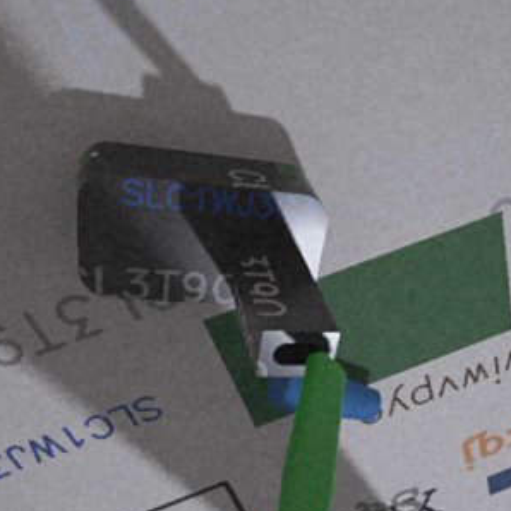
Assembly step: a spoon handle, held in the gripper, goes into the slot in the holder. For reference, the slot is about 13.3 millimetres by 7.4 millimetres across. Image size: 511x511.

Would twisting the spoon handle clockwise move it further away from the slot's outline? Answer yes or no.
Yes
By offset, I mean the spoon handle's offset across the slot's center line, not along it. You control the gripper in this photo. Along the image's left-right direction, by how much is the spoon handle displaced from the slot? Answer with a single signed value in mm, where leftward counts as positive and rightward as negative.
-6.4 mm
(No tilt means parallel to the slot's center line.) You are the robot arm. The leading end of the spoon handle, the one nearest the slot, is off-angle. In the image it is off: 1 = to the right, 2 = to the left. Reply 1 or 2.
1
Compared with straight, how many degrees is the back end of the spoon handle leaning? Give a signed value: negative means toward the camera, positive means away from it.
-15°
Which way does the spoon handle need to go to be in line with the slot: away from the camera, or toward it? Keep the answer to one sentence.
It needs to go toward the camera.
